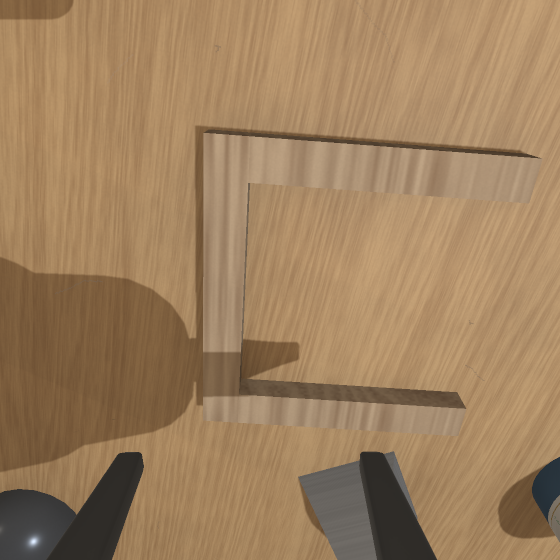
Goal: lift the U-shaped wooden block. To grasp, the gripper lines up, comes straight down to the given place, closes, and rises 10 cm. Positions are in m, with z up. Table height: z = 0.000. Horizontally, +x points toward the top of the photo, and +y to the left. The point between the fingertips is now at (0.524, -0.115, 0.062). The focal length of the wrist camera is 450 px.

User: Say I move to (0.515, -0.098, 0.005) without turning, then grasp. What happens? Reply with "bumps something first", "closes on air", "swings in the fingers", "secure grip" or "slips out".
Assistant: secure grip
